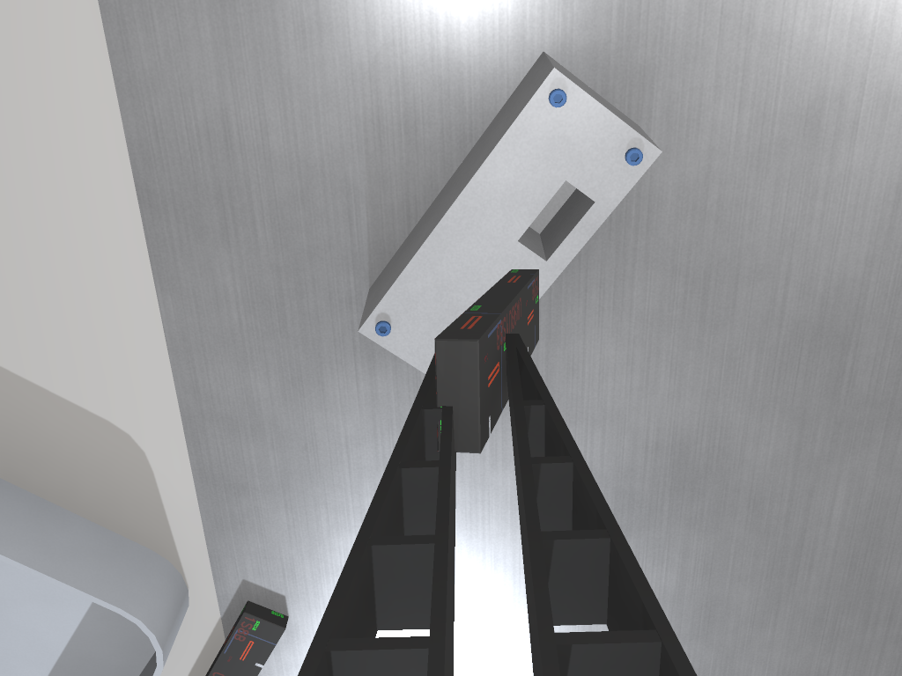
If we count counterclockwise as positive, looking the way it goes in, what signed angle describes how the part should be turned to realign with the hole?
-38.5°
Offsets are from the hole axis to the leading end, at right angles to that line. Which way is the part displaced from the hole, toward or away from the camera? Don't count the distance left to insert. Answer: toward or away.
away
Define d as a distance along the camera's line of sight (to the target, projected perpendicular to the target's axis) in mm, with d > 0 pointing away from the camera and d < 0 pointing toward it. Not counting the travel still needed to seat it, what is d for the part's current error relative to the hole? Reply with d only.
9.0
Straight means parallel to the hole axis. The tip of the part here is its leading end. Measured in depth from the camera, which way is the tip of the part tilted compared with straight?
Away from the camera
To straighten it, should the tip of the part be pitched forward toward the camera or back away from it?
The tip should be pitched forward toward the camera.
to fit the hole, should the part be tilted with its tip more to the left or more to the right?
left
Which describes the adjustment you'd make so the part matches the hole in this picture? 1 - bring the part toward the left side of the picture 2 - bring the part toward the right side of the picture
2
